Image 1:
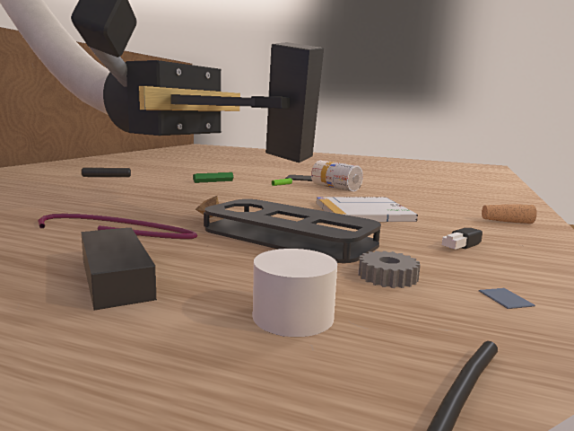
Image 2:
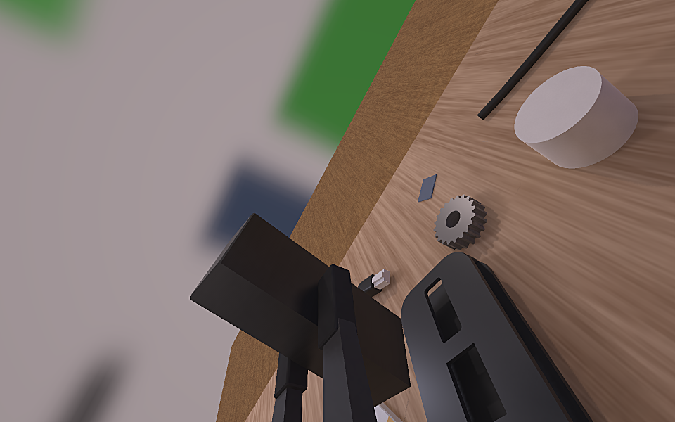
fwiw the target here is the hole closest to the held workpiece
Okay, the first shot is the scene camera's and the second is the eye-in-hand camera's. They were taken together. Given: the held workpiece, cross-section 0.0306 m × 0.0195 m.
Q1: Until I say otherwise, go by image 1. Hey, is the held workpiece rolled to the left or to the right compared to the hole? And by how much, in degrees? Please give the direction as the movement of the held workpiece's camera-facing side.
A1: right, 0.7°
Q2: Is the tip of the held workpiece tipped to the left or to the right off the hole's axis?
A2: left
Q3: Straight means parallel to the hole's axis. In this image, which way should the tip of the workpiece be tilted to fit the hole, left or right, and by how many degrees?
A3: Right, 2.3 degrees
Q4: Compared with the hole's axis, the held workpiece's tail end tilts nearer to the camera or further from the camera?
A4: nearer
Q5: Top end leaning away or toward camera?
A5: toward
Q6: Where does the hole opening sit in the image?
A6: [287, 215]
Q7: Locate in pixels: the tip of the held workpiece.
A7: [289, 155]
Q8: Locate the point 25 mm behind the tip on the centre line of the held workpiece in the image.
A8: [291, 123]
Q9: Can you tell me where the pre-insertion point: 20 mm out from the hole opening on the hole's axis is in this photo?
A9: [288, 190]
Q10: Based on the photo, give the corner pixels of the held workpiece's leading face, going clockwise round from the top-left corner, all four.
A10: [266, 153], [279, 147], [311, 156], [299, 163]
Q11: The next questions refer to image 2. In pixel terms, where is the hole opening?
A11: [472, 385]
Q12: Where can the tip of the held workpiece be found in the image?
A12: [388, 360]
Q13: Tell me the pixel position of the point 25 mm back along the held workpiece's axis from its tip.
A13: [342, 330]
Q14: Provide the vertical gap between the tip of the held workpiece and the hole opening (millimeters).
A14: 48 mm
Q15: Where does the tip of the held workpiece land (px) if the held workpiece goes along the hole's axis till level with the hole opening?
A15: [473, 385]
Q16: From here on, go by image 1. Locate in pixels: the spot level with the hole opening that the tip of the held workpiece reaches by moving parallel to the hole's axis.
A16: [286, 215]
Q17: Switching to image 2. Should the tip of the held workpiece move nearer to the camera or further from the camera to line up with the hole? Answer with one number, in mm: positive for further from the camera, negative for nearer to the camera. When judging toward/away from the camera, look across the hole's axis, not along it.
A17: 0
